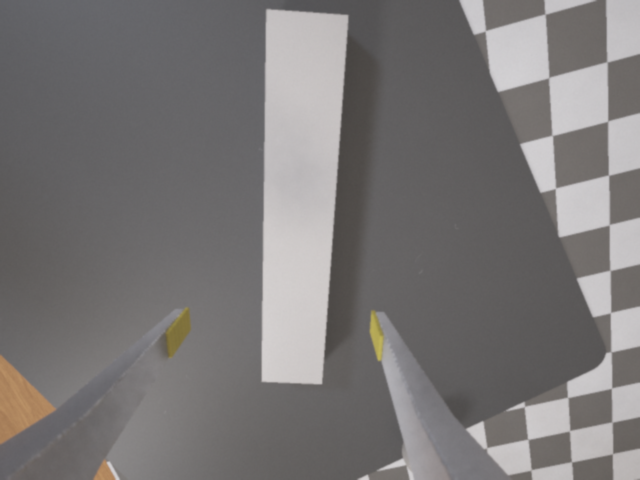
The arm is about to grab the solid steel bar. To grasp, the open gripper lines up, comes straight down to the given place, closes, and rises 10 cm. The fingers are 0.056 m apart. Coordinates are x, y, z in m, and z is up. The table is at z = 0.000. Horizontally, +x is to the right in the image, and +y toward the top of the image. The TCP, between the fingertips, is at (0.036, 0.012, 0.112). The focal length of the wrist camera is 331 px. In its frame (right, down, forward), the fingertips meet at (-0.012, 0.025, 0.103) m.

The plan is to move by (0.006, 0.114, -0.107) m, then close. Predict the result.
It swings in the fingers, since they grip too far from its center of mass.
